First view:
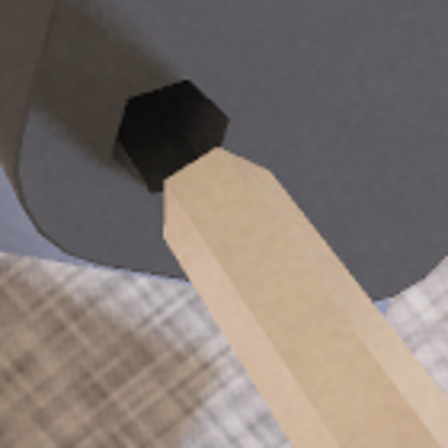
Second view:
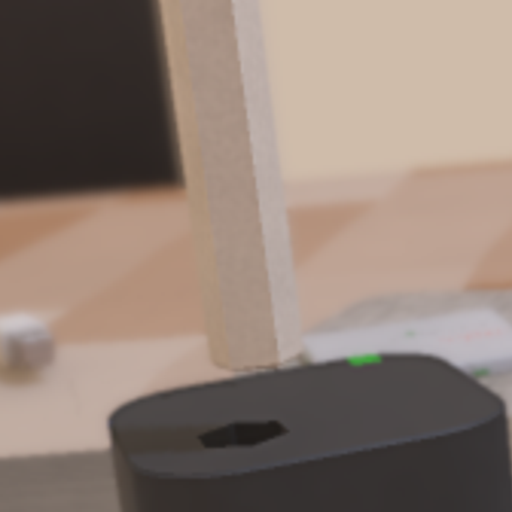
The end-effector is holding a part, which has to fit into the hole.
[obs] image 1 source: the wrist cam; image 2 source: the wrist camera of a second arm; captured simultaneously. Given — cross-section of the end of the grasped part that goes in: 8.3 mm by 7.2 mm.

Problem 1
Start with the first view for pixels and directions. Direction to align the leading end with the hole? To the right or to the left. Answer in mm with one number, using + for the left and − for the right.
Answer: 1.5

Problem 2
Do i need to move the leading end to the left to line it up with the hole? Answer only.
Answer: yes

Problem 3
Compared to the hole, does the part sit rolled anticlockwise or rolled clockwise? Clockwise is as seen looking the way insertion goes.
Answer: anticlockwise

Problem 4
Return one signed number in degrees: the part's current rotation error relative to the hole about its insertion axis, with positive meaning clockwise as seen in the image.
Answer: -16

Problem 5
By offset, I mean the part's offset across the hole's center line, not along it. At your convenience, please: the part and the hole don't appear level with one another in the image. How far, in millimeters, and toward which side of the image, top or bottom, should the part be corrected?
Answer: Toward the top, 2.1 mm

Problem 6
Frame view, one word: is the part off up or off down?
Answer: down
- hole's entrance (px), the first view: (170, 137)
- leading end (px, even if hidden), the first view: (215, 202)
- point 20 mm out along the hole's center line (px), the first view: (253, 256)
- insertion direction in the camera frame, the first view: [-0.13, -0.34, 0.93]
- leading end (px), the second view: (258, 361)
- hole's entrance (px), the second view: (242, 434)
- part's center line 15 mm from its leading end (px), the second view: (235, 191)
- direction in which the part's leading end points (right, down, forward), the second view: [0.12, 0.97, 0.23]
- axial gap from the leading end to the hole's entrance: 6.7 mm
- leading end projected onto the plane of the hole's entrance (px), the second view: (267, 434)
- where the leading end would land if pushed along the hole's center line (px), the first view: (189, 164)
